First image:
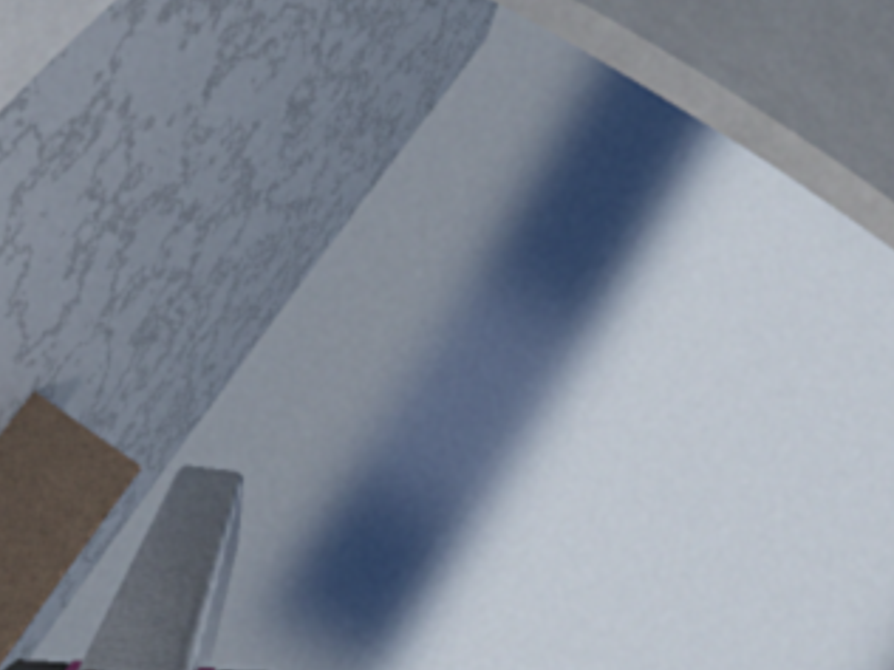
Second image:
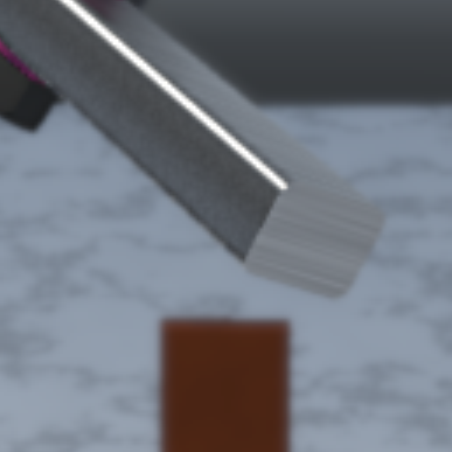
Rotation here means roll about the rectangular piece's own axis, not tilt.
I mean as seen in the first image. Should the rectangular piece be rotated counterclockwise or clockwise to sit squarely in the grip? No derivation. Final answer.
Counterclockwise
